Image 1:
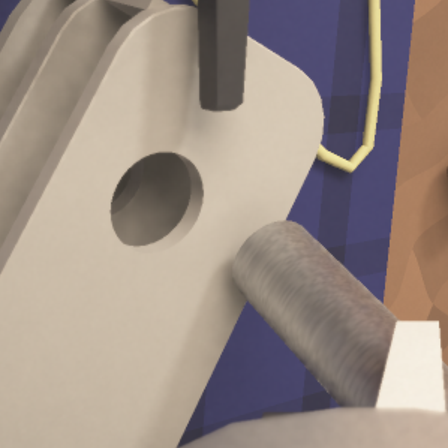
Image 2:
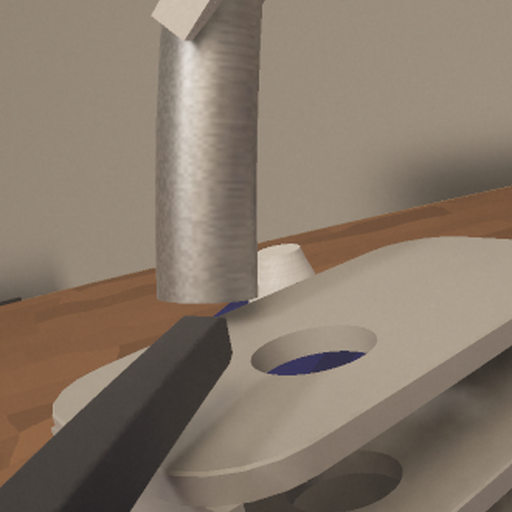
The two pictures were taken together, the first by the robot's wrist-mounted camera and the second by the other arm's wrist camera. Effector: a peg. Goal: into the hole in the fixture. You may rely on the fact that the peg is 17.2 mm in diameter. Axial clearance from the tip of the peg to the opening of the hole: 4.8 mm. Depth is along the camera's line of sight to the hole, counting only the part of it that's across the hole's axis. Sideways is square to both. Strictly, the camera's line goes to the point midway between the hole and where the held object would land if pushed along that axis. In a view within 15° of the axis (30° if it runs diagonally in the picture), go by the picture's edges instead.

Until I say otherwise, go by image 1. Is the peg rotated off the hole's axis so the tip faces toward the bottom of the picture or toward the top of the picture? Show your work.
Tip at [272, 259]
30 mm back along its center line: [355, 347]
If it were straight, that would be at [373, 310]
The difference has a component of 40.6 px toward the bottom of the picture
At about 5.86 px/mm, that's 40.6 / 5.86 = 6.9 mm
Its back end leans asin(6.9 / 30) = 13° that way, so its tip points toward the top of the picture
=> up
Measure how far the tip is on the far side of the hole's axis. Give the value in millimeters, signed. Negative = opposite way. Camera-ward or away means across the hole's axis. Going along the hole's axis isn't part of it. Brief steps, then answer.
Image 1: tip at [272, 259], hole at [158, 202]
Image 2: tip at [207, 297], hole at [313, 348]
Let g be the gap along the axis, d the offset away from image 1's camera, and s the offset downward in image 1
s ≈ -0.1 mm
In image 1 it looks 24.4 mm out along the axis: 0.57 g + 0.82 d = 24.4
In image 2 it looks 11.6 mm out along the axis: 0.94 g + 0.27 d + 0.21 s = 11.6
Solving: g = 4.8 mm, d = 26.4 mm
=> +26.4
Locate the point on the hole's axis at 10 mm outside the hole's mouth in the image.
[188, 217]
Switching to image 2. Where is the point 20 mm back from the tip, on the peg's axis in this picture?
[206, 175]
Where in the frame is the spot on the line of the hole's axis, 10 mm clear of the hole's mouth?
[300, 282]
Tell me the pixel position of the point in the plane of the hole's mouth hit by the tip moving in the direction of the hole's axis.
[213, 324]
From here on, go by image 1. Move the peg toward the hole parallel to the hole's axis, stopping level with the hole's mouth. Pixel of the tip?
[257, 252]
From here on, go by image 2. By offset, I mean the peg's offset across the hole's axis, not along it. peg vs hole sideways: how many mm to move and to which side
14.6 mm, right
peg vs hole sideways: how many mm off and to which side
14.6 mm, left
